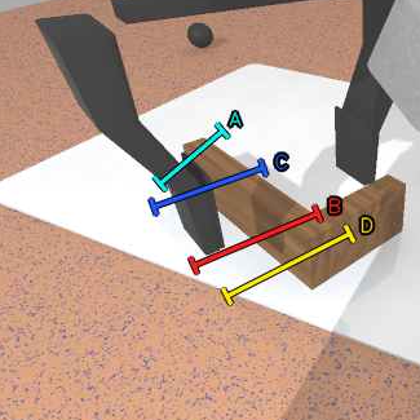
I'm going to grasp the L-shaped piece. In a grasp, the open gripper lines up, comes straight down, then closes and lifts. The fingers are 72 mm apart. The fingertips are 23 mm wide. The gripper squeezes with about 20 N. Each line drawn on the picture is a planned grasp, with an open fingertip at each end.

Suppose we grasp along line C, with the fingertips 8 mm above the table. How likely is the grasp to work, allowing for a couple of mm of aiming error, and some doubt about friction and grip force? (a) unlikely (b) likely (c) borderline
b
